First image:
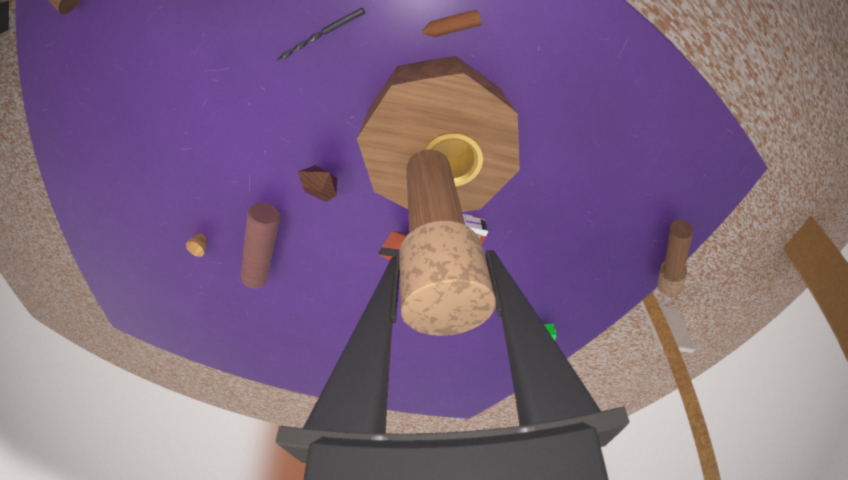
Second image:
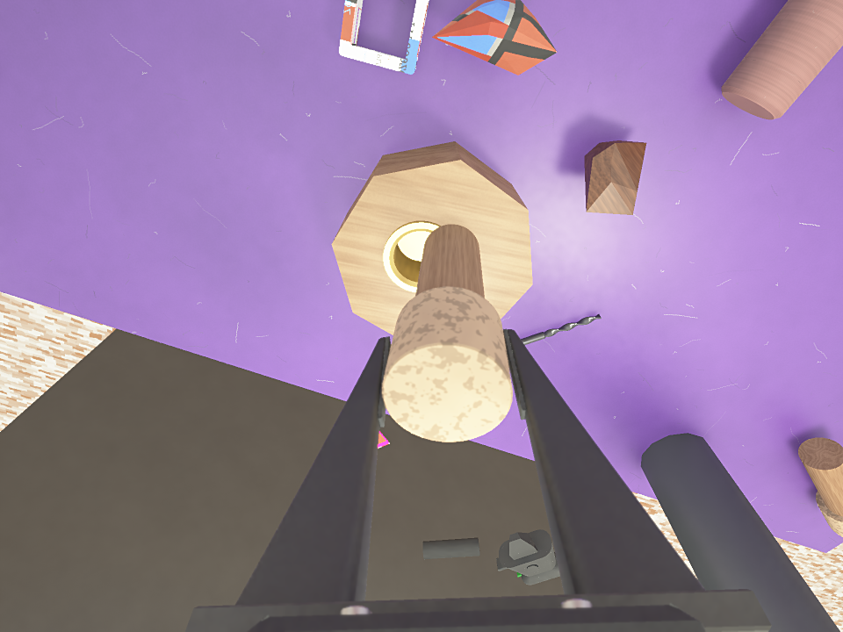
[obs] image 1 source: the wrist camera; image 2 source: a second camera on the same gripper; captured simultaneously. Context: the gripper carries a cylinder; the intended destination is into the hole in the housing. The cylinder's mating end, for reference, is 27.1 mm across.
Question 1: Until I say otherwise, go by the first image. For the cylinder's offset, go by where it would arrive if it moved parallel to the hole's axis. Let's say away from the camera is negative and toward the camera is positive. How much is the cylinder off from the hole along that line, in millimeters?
-3 mm
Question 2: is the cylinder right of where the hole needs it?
no
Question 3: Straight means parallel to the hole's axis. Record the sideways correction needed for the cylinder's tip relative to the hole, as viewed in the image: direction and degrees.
Right, 3.4°
